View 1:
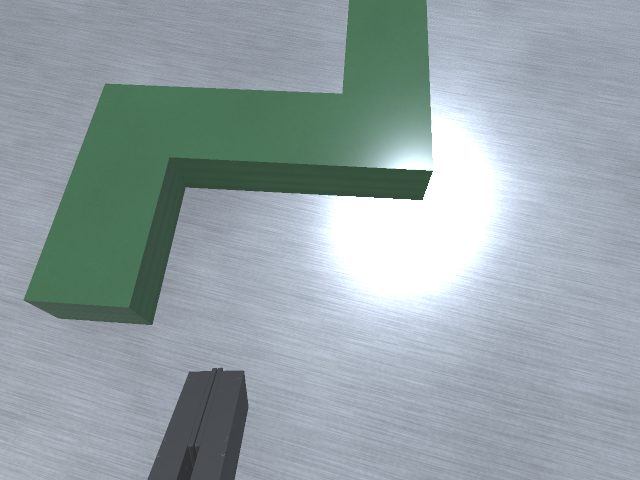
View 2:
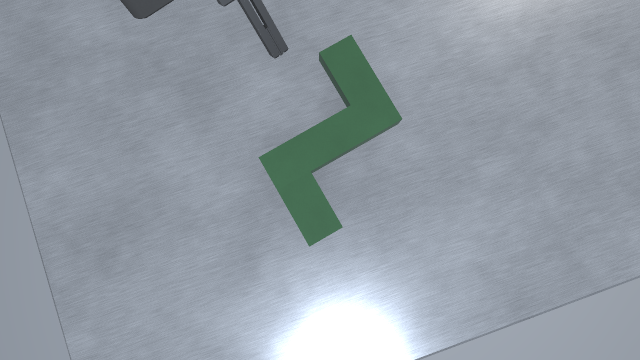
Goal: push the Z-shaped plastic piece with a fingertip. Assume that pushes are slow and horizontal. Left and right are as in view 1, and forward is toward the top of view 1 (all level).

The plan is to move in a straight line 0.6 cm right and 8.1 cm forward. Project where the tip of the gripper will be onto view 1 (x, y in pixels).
[266, 103]

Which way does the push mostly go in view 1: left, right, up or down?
up

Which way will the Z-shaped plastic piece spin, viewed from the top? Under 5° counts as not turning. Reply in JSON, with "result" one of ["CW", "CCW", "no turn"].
{"result": "no turn"}

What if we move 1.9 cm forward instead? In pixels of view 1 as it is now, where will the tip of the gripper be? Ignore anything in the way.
[228, 304]

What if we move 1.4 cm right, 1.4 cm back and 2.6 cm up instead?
[264, 455]

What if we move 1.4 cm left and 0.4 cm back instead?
[153, 402]

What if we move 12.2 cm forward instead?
[255, 12]
